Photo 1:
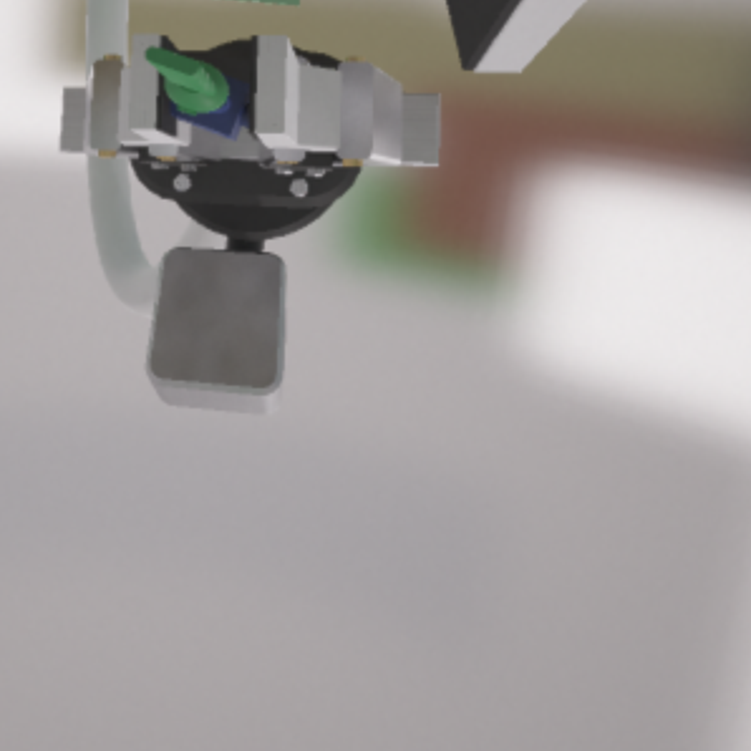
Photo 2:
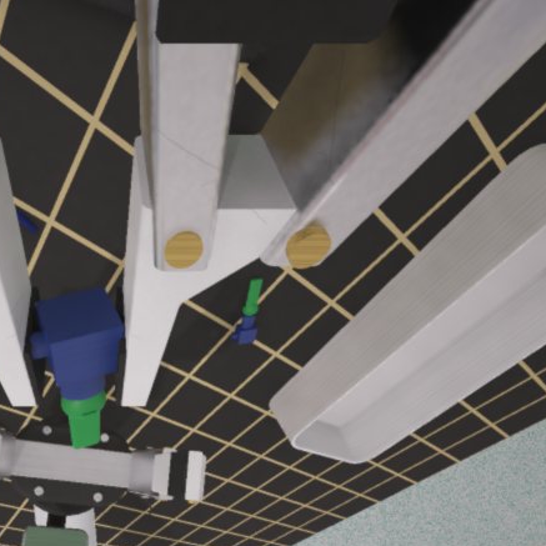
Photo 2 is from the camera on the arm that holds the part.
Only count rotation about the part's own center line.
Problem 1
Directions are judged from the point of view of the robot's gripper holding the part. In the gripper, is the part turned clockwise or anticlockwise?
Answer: Anticlockwise

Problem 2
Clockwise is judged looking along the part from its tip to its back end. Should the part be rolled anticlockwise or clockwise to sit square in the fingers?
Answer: Anticlockwise

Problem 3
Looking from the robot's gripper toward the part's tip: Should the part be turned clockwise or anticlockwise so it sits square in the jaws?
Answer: Clockwise

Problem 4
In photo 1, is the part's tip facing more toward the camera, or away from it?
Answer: Toward
